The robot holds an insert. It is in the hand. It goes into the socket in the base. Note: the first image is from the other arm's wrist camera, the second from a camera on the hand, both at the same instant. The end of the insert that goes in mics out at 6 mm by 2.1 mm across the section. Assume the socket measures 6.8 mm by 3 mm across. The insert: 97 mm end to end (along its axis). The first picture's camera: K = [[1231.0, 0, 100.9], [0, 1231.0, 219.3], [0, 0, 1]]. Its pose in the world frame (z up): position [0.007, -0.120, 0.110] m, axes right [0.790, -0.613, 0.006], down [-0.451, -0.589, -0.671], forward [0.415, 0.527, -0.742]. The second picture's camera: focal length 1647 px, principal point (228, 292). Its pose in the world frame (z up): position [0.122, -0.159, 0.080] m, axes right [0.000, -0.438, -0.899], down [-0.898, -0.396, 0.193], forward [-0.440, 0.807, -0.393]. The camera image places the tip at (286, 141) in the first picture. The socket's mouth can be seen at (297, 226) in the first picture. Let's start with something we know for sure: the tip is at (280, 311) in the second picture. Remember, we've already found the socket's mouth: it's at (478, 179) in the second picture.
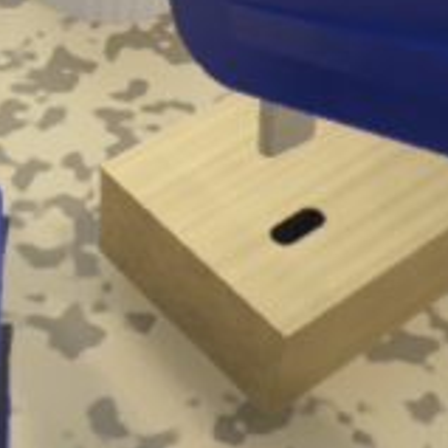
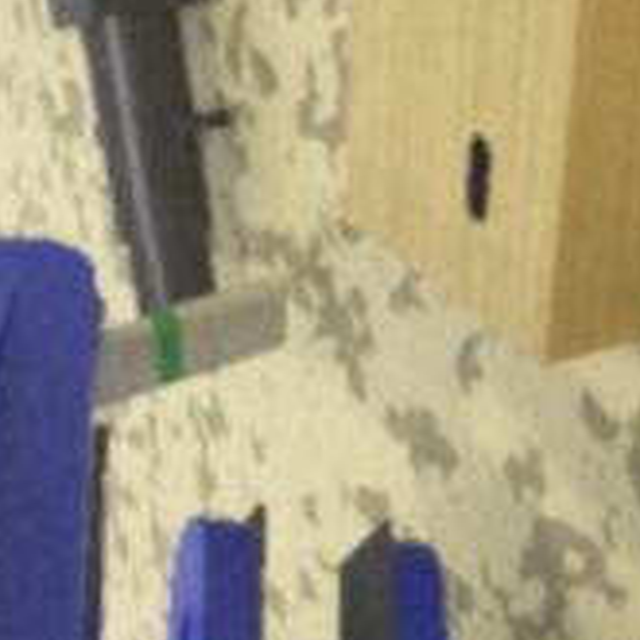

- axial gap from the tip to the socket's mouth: 17.4 mm
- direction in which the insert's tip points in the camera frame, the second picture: [0.89, -0.28, 0.35]
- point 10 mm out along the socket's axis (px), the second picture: (361, 202)
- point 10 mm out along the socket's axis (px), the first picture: (310, 158)
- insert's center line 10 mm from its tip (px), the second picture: (151, 353)
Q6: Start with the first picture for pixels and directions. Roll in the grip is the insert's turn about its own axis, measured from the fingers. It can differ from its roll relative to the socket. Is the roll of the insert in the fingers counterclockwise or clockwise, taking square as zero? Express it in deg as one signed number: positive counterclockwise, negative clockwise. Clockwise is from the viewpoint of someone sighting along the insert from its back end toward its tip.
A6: -8.8
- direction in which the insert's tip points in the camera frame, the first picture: [0.07, 0.62, 0.78]
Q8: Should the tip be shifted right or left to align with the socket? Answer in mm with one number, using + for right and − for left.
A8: 2.5
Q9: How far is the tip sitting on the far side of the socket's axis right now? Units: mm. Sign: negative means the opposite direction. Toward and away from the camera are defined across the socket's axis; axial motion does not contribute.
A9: -6.0
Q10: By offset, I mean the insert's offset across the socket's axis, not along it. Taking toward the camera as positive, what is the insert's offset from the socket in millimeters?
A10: 6.0 mm
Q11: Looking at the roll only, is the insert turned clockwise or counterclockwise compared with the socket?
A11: clockwise
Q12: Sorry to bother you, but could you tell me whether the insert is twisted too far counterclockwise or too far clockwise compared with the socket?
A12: Clockwise
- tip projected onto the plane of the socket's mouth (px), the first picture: (266, 264)
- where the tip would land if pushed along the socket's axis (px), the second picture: (486, 265)
